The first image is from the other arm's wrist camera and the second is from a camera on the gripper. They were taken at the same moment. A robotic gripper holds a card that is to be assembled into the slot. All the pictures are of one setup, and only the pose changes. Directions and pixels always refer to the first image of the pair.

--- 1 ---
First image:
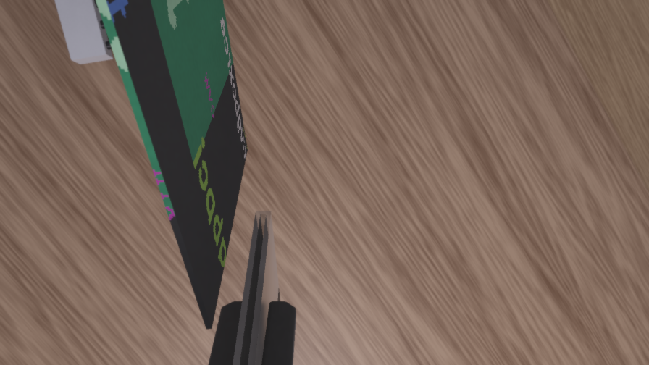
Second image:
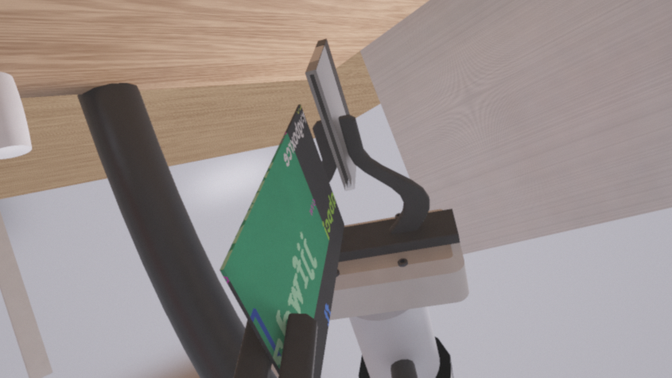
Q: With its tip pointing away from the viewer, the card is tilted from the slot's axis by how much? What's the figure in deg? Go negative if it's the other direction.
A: -1.4

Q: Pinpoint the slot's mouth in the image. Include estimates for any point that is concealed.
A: (253, 287)

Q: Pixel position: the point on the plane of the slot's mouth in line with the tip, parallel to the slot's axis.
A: (245, 292)

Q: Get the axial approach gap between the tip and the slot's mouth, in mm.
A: 25 mm

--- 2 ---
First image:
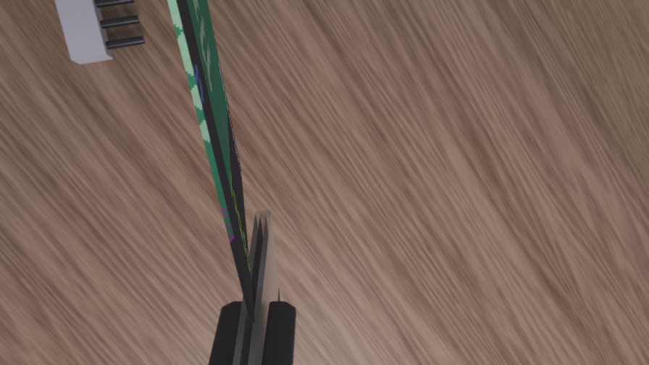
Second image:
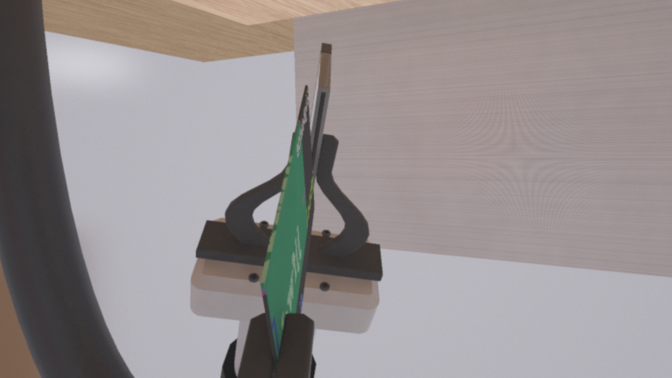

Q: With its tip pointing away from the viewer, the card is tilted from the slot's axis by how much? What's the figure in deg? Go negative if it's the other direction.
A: 0.4

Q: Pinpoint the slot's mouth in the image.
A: (253, 287)

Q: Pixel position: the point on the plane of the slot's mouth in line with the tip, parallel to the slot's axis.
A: (249, 262)

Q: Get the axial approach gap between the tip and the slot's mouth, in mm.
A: 12 mm

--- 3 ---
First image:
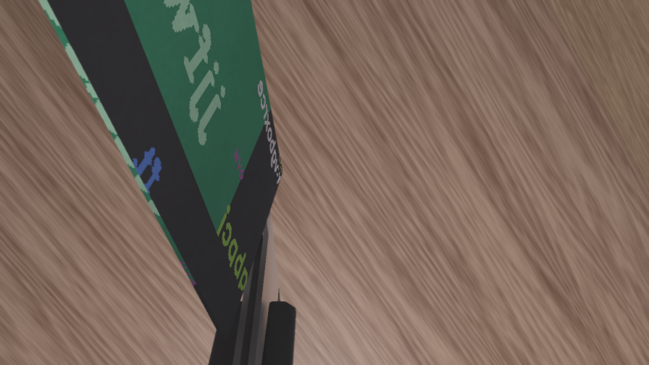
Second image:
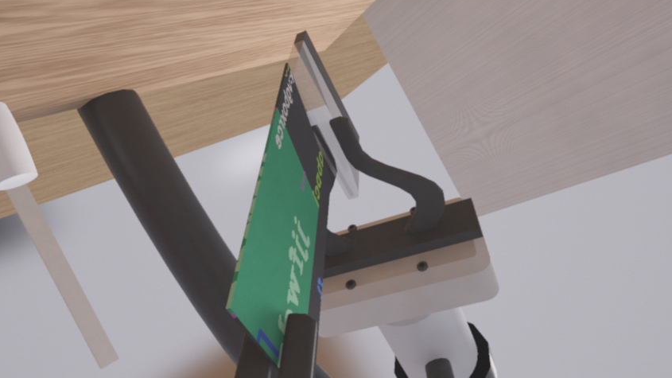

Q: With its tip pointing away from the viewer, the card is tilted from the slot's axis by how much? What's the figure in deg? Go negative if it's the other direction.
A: 6.6

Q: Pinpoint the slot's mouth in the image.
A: (253, 287)

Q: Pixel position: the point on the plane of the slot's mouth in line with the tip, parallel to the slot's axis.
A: (259, 255)

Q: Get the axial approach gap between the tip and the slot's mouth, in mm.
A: 5 mm

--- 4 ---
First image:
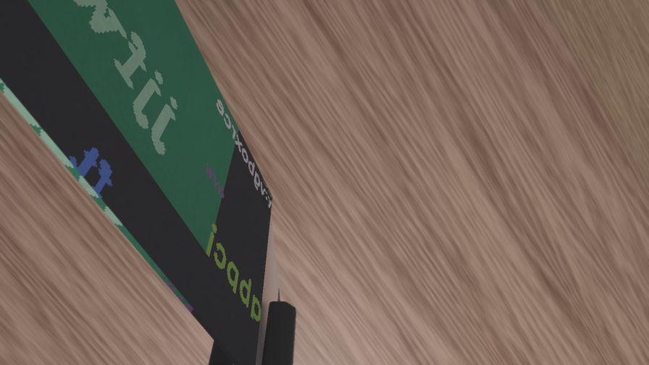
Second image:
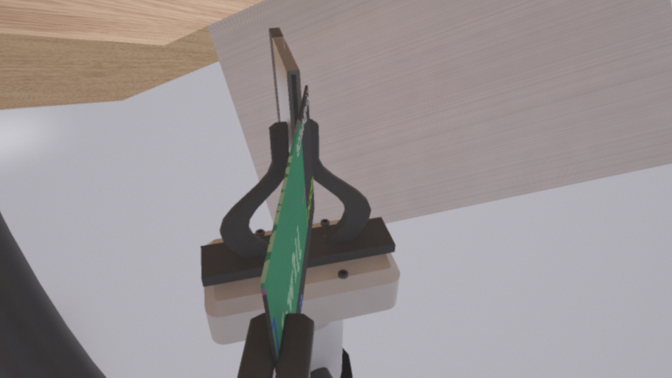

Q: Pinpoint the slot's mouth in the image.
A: (253, 287)

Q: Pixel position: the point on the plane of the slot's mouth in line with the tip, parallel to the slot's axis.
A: (266, 288)

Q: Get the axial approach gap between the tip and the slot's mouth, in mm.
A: 7 mm
